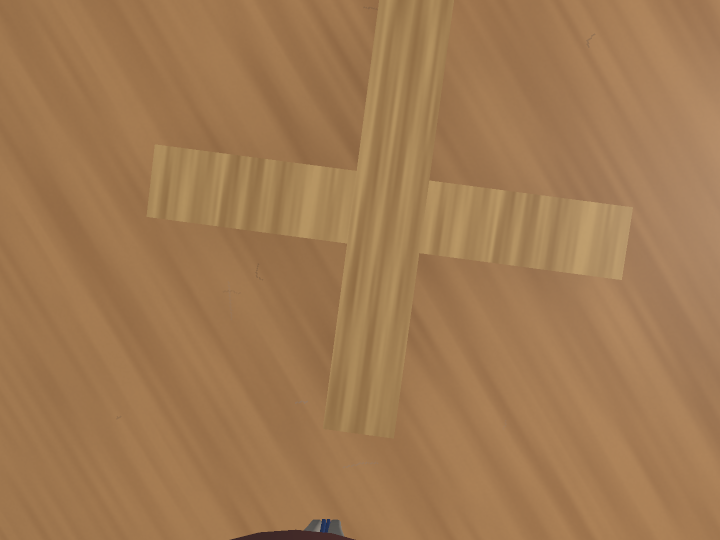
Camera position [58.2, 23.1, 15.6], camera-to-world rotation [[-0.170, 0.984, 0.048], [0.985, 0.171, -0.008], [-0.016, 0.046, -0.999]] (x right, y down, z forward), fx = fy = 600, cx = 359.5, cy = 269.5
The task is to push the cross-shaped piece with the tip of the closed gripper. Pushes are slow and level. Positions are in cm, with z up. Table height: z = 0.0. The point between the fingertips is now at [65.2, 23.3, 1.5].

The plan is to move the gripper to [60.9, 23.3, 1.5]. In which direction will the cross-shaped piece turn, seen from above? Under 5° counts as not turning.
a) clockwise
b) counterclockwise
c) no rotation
c
